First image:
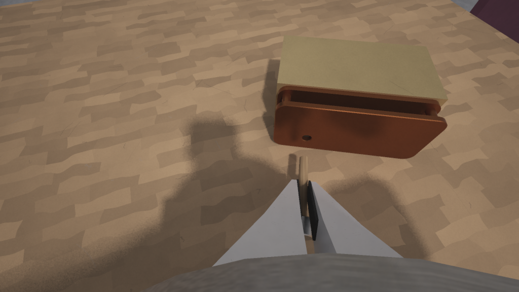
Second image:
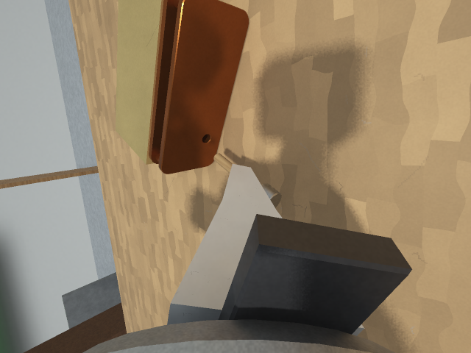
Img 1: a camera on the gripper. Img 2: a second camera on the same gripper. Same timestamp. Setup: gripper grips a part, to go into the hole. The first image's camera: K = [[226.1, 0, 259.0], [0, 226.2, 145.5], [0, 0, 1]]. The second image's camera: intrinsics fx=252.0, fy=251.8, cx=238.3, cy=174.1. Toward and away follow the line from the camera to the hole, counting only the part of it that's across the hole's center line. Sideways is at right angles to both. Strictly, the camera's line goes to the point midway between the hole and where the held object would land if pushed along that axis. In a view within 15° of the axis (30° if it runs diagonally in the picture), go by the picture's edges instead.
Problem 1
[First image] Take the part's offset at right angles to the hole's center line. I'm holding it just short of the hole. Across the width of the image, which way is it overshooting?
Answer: To the left.
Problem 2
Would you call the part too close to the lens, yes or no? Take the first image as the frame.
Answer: Yes
